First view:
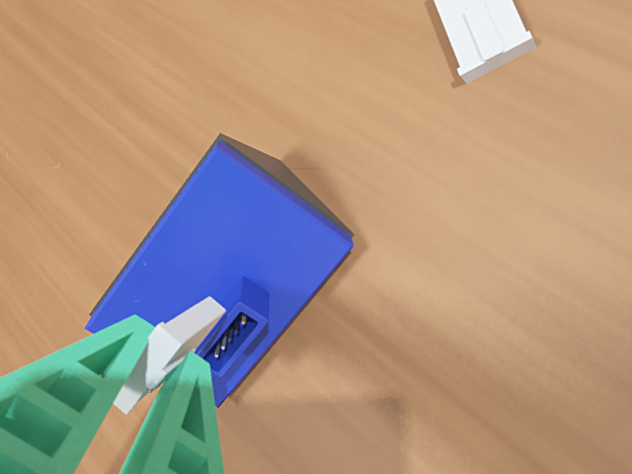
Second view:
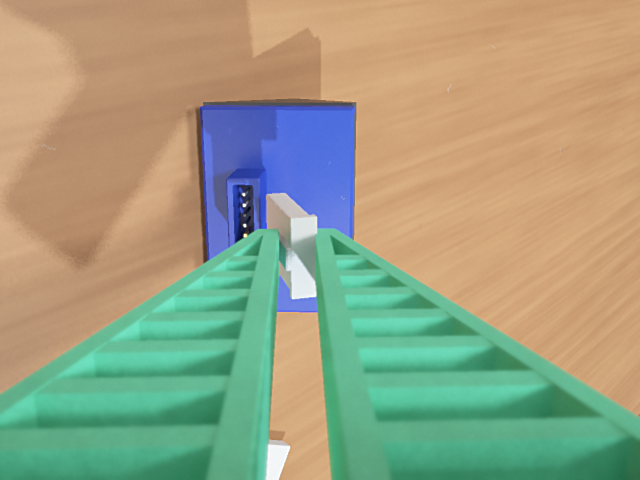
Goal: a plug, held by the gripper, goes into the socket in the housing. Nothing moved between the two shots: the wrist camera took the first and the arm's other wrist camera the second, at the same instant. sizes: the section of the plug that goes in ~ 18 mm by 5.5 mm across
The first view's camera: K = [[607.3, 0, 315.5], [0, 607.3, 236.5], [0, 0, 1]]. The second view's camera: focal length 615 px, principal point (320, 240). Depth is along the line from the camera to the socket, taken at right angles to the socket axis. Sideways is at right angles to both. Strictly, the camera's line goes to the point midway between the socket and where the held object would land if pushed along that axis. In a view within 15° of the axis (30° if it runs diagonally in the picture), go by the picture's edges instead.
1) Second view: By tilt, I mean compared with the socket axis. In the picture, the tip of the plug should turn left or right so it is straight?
right
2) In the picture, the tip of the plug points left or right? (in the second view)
left
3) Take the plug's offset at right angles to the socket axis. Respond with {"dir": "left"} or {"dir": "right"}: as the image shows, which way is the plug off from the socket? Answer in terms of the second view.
{"dir": "right"}
